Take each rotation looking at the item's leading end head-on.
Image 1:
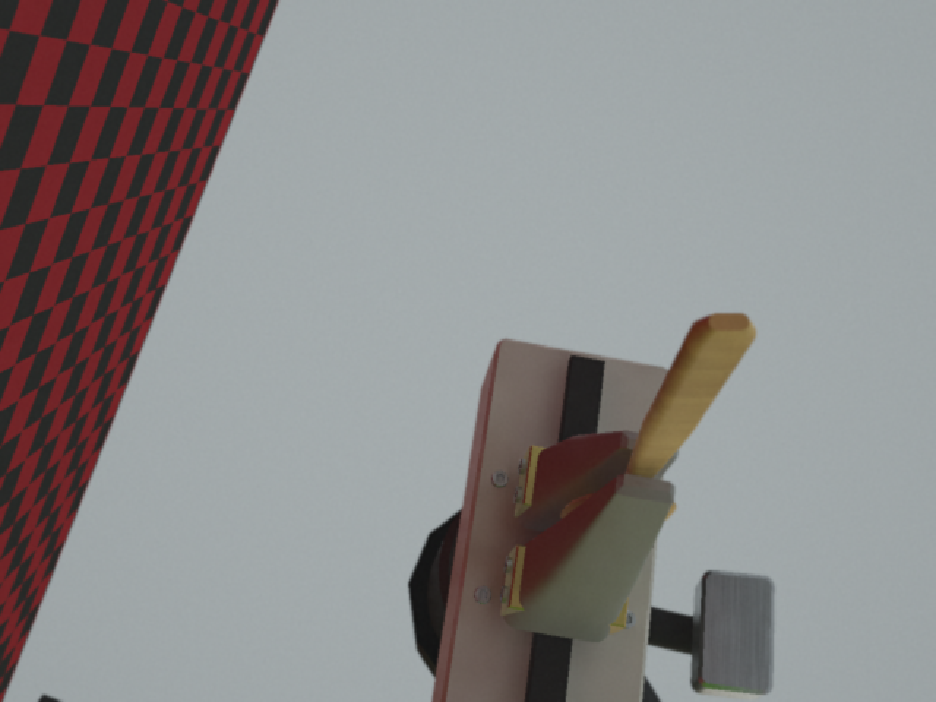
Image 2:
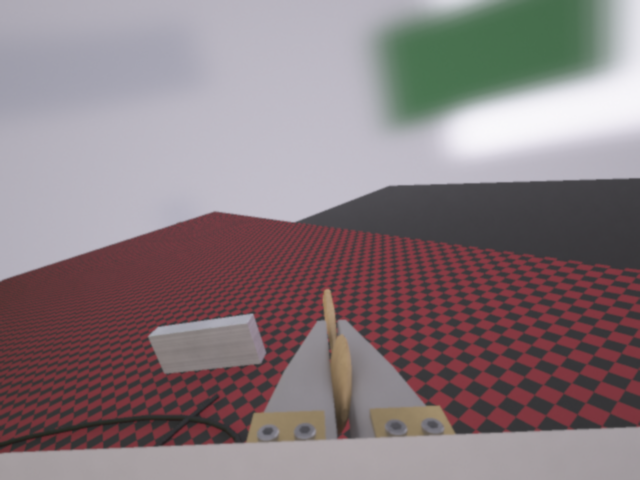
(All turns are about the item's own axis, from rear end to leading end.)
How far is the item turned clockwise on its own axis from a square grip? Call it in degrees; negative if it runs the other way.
-9
